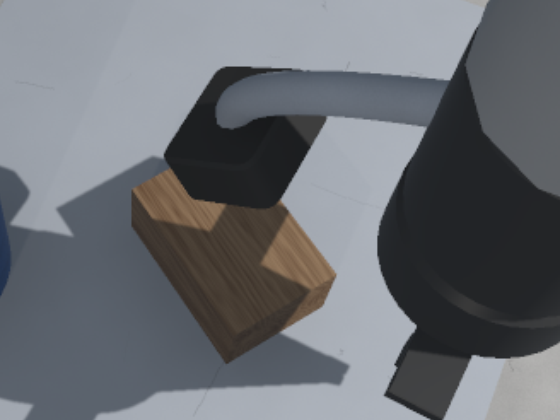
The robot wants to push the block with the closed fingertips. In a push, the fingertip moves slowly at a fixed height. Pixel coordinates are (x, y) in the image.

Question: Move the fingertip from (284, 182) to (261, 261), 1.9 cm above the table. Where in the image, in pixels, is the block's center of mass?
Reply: (228, 248)

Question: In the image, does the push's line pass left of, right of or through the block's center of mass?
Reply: Right of it

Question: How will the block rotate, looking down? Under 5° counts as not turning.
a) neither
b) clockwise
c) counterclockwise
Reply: b
